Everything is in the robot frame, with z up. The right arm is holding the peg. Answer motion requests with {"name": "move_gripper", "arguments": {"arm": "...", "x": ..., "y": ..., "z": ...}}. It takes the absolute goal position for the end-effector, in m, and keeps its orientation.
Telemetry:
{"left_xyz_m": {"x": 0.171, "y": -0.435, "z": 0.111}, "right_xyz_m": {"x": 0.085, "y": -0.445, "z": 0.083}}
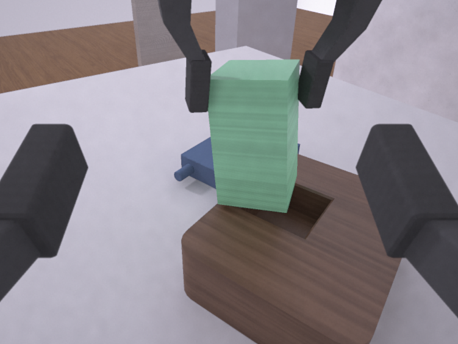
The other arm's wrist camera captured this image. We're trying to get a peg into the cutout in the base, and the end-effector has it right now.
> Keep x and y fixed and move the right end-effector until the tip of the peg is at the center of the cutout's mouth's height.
{"name": "move_gripper", "arguments": {"arm": "right", "x": 0.085, "y": -0.445, "z": 0.080}}
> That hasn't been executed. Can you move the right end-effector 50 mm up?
{"name": "move_gripper", "arguments": {"arm": "right", "x": 0.085, "y": -0.445, "z": 0.133}}
